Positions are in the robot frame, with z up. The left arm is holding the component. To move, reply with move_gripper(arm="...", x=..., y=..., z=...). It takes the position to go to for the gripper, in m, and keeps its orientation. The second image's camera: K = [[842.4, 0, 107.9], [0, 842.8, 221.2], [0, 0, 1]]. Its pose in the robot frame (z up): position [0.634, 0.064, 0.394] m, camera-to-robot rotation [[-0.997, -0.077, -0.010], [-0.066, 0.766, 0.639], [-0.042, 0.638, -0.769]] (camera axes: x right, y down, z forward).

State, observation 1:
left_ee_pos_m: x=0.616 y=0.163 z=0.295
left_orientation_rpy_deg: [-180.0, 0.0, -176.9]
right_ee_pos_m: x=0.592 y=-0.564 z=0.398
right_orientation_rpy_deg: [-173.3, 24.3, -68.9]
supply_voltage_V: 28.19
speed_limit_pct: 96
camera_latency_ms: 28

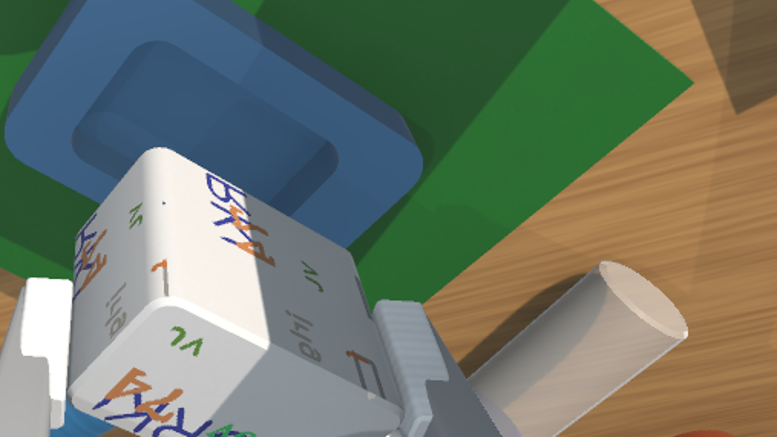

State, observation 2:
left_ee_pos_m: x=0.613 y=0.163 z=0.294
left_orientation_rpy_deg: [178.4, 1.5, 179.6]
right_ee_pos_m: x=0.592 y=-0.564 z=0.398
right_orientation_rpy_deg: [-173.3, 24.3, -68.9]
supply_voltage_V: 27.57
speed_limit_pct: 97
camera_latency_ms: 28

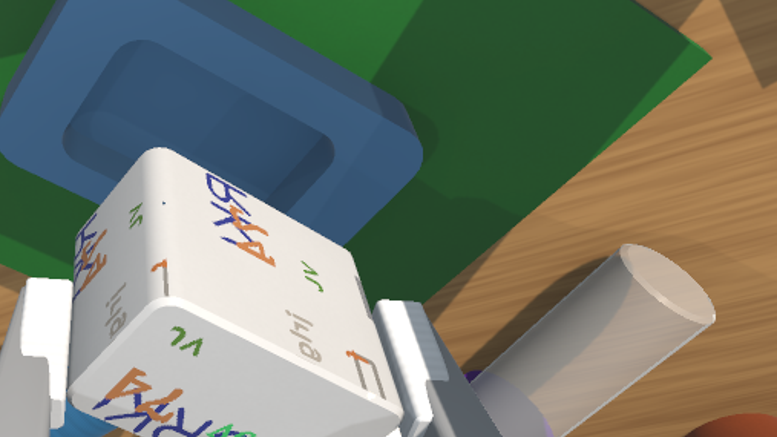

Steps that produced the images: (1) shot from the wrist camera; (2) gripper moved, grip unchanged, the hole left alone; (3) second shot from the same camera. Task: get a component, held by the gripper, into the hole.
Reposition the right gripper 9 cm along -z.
move_gripper(arm="right", x=0.592, y=-0.564, z=0.308)
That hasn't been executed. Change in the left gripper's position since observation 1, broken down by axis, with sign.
x=-0.003 y=0.000 z=-0.001
